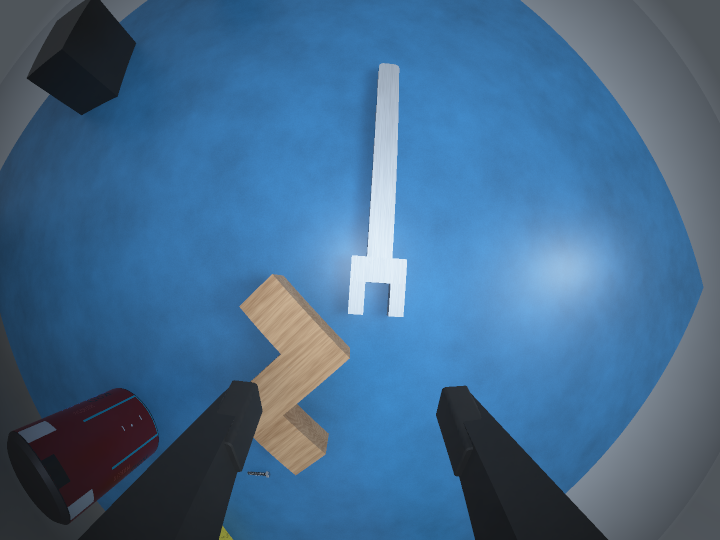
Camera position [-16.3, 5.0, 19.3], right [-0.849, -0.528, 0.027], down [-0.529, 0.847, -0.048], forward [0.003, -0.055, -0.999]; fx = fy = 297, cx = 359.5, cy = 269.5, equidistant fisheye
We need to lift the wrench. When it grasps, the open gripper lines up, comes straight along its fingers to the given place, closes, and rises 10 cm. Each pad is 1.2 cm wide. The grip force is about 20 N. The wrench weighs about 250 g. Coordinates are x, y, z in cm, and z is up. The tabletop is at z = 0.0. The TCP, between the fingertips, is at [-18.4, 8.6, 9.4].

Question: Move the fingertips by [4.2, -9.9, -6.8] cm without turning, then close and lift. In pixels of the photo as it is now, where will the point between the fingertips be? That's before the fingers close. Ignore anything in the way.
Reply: [377, 175]

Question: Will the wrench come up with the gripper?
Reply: No.
